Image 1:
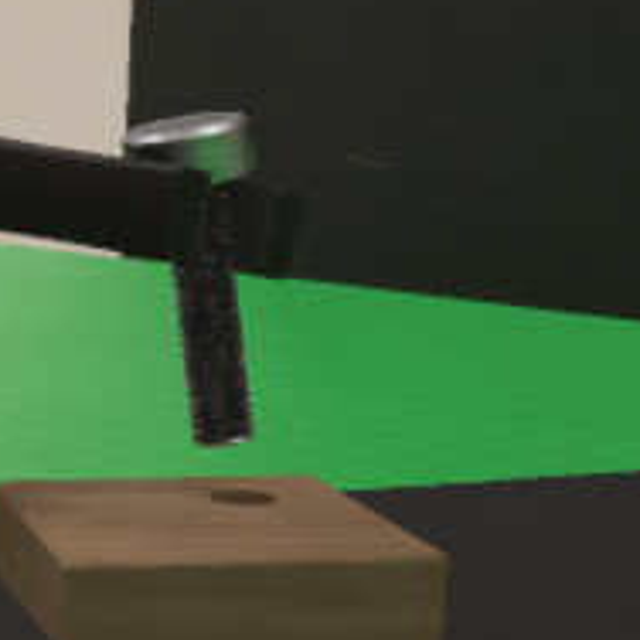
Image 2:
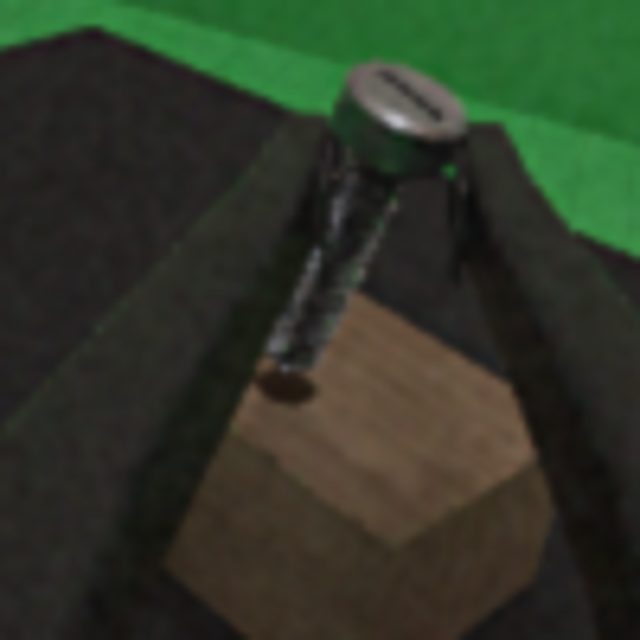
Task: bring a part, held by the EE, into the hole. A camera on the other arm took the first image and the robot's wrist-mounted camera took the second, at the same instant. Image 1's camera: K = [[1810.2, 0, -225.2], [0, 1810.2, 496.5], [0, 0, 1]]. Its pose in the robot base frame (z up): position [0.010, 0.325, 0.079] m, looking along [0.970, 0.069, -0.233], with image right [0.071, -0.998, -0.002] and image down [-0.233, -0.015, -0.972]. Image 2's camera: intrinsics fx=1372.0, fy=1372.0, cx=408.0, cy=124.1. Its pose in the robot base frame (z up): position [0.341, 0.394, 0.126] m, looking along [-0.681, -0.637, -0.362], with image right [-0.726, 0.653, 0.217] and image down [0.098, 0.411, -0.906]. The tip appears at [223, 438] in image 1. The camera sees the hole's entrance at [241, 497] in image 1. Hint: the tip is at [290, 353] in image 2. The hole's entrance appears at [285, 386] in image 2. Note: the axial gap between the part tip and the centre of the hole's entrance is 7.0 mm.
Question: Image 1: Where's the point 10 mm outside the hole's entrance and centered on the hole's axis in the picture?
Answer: [246, 419]
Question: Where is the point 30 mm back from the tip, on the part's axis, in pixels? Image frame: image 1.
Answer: [194, 202]
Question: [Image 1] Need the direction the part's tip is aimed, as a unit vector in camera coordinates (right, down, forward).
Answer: [0.19, 0.94, 0.28]
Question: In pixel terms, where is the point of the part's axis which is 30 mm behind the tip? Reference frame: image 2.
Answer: [379, 161]
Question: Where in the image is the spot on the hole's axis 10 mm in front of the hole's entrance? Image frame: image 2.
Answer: [299, 320]
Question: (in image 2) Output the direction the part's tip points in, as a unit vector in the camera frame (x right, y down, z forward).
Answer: [-0.38, 0.82, 0.42]
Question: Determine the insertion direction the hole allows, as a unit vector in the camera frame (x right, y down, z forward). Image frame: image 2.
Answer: [-0.22, 0.91, 0.36]
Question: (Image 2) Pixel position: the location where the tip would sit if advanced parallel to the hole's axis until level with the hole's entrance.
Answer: [280, 399]
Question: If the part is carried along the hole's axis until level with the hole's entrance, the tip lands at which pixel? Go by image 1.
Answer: [220, 492]
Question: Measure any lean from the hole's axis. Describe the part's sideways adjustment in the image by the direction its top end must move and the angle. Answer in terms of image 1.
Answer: Right, 10°
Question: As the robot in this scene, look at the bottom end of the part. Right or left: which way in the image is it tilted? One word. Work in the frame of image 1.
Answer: right
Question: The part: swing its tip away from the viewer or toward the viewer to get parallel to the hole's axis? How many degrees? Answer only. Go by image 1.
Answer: toward, 6 degrees
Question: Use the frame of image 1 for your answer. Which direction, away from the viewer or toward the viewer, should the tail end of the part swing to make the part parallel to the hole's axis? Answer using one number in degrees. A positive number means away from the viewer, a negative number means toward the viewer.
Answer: 6
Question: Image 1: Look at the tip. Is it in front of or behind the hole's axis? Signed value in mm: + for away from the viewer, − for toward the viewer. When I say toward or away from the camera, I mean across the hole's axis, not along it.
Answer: 2.0
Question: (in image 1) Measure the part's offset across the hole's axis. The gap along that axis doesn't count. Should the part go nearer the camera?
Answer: Yes
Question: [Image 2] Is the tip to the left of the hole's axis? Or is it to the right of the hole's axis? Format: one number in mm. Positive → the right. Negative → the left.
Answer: -0.2
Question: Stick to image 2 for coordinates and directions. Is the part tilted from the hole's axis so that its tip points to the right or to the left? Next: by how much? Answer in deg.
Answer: left, 10 degrees
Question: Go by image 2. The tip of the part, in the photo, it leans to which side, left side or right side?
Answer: left
